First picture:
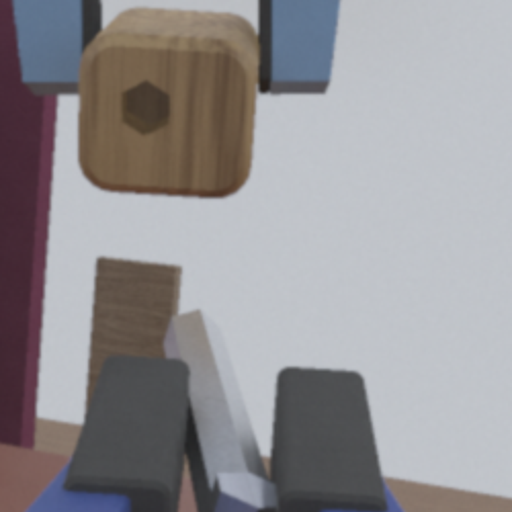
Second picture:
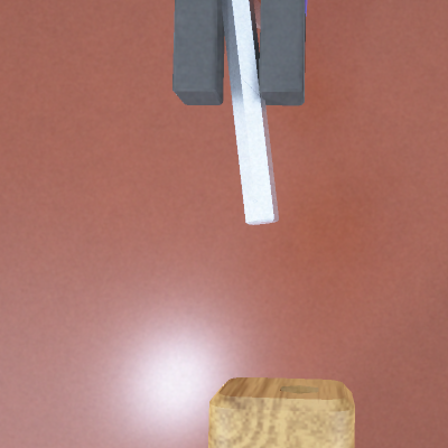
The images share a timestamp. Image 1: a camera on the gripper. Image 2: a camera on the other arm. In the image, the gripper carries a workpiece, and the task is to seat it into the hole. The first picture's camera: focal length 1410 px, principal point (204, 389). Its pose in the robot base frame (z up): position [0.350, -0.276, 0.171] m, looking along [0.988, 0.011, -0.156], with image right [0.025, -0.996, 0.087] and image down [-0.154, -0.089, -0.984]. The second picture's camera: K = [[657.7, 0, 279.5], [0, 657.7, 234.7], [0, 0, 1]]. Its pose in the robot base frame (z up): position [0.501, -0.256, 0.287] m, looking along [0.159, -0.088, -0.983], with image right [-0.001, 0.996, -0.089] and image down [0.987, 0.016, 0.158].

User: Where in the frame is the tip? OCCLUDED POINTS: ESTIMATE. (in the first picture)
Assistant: (191, 334)
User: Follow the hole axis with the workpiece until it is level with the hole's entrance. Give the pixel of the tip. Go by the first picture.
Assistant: (202, 267)
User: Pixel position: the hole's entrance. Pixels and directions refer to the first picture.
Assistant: (145, 108)
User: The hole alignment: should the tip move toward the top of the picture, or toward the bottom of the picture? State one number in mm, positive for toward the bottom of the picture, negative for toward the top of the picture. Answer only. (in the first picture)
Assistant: -22.5
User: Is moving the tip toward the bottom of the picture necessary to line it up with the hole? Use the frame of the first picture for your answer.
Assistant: no
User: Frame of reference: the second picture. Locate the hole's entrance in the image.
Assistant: (299, 389)
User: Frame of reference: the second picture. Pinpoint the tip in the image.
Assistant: (262, 222)
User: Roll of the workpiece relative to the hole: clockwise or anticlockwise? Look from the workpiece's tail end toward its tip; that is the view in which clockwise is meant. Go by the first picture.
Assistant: clockwise
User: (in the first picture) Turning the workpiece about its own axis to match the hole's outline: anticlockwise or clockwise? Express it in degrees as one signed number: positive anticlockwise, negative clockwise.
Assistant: +13.0
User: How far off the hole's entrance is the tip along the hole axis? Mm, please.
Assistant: 30.4 mm
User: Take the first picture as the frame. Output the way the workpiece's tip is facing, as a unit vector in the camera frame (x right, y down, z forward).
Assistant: [-0.09, -0.36, 0.93]
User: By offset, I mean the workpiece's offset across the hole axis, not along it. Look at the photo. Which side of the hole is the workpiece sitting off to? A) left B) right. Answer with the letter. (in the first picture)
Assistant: B
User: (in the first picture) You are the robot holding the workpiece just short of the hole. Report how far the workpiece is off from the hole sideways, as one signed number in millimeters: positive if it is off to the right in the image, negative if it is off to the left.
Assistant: +7.8 mm
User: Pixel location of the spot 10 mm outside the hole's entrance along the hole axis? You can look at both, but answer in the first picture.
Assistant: (139, 121)
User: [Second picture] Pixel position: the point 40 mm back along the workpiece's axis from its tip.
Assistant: (241, 38)
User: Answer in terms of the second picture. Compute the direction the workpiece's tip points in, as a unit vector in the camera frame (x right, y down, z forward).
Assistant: [0.12, 0.99, -0.06]
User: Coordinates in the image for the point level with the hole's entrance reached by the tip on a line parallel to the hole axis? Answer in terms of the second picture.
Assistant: (259, 368)
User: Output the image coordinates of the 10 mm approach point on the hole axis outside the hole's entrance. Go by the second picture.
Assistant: (300, 331)
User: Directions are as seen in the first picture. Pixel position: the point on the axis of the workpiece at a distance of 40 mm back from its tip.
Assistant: (227, 471)
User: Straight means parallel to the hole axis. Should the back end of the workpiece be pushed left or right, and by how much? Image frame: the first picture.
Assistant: Left, 7.7°
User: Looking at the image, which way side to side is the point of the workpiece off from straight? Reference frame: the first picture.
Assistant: Left
